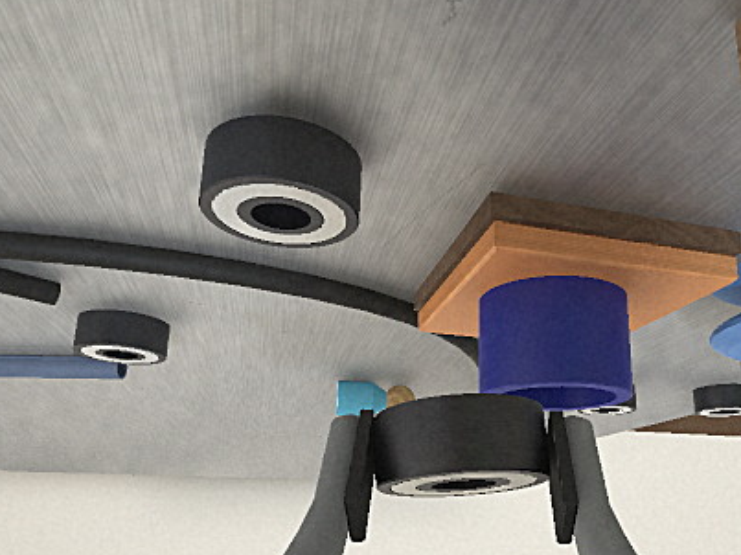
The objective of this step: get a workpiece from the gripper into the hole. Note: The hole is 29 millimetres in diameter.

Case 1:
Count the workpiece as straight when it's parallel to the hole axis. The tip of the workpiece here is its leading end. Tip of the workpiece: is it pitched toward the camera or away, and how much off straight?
Away, 4.2°
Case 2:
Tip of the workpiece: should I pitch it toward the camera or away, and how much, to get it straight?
Toward, 4.2°
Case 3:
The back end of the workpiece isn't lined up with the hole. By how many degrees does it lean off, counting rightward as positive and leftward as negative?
+4.6°
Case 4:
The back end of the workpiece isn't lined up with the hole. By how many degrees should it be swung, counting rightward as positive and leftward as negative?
-4.6°
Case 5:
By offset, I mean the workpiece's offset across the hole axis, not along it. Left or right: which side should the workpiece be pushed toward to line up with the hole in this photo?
right
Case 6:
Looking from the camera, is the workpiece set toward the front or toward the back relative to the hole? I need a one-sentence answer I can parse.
It is set toward the front.
